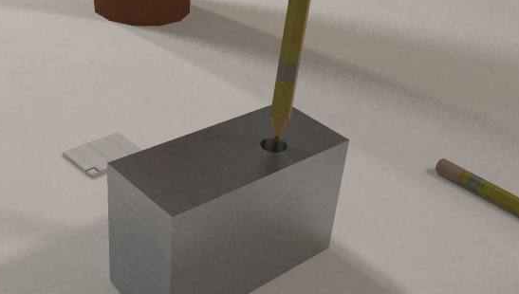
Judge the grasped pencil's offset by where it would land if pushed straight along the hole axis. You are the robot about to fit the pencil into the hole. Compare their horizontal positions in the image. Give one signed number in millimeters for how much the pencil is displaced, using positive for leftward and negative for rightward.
-0.8 mm

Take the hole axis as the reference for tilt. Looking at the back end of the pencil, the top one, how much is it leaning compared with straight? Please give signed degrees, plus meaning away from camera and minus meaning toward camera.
+6°

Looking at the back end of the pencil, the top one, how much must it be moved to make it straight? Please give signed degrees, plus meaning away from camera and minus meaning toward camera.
-6°

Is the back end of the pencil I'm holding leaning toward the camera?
No.

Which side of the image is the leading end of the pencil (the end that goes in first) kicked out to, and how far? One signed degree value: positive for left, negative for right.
2°
